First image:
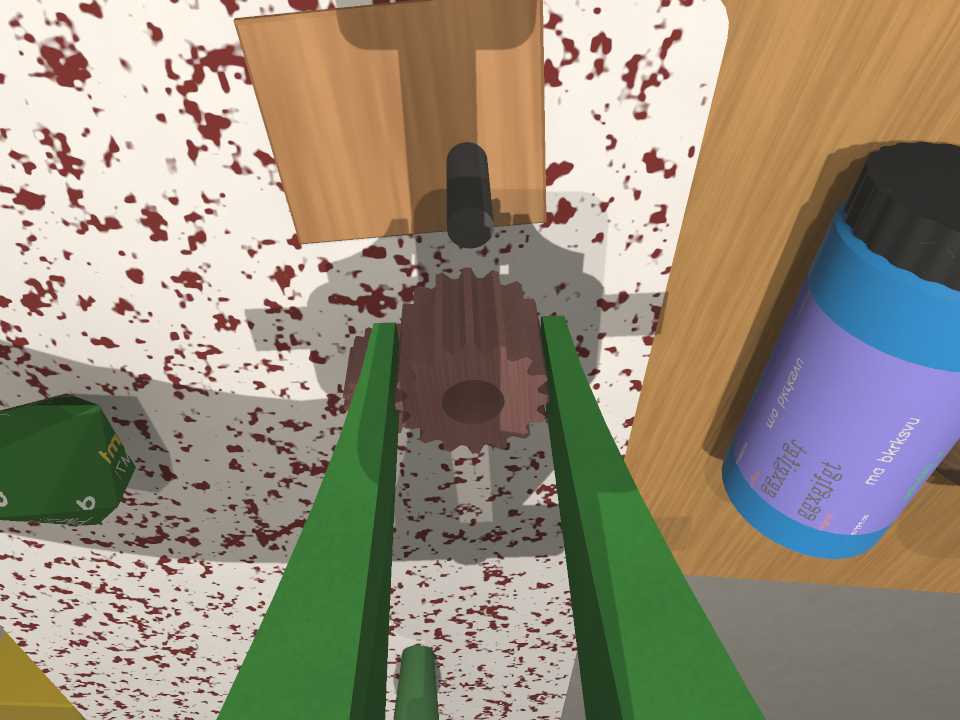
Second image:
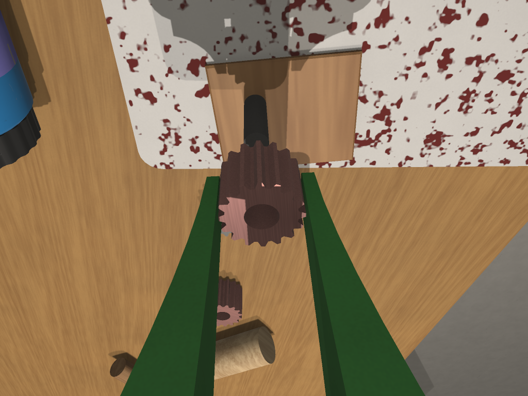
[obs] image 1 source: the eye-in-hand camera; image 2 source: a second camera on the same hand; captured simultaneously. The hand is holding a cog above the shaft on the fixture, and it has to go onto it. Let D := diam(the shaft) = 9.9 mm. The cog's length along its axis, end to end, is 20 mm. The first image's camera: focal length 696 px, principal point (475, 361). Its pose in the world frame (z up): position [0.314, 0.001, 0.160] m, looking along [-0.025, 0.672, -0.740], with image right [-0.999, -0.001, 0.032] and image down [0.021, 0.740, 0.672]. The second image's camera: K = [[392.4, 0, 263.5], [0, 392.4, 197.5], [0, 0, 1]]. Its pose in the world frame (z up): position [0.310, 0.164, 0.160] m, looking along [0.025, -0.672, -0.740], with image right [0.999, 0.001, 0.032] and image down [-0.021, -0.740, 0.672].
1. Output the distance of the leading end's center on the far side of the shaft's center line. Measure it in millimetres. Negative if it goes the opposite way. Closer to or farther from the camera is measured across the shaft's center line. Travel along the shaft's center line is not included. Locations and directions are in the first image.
+5.4
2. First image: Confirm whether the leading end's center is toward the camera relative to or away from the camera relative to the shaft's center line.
Away
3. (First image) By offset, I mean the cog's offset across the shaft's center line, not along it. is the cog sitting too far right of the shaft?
no
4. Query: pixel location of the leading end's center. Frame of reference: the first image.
(469, 325)
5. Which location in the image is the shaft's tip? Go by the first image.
(470, 228)
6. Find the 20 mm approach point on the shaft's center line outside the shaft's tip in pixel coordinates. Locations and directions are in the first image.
(473, 284)
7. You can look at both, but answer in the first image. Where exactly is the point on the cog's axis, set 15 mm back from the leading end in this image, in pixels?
(472, 380)
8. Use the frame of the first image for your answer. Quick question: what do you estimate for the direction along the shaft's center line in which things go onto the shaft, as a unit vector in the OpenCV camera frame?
[-0.03, -0.67, 0.74]
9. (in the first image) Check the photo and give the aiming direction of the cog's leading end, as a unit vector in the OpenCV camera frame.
[-0.03, -0.67, 0.74]
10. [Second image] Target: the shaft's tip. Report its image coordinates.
(256, 143)
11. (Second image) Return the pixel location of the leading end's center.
(260, 173)
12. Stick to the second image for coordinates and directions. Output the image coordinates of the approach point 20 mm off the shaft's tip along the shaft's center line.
(257, 176)
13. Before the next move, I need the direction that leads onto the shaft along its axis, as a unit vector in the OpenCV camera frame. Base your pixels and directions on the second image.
[-0.03, -0.67, 0.74]
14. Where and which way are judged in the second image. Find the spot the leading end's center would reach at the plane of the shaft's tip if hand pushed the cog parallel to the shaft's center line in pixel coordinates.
(258, 131)
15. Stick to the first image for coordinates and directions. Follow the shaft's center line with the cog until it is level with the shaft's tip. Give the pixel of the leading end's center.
(466, 250)
